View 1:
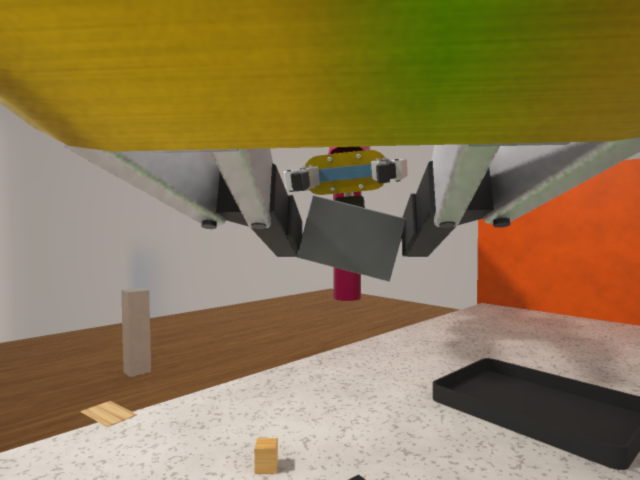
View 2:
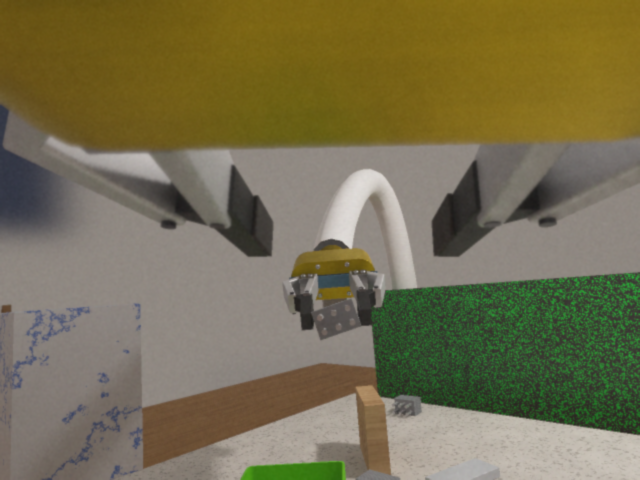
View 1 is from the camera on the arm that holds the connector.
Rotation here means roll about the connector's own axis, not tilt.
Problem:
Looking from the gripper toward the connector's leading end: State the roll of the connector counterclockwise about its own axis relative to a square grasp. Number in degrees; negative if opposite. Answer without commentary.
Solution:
-15
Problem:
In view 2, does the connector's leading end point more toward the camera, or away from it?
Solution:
Toward
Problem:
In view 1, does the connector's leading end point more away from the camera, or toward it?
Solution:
Away
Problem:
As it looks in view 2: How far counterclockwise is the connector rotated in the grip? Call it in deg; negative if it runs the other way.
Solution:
15
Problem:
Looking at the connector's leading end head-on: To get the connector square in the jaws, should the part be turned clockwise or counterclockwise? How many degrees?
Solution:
Clockwise, 15 degrees
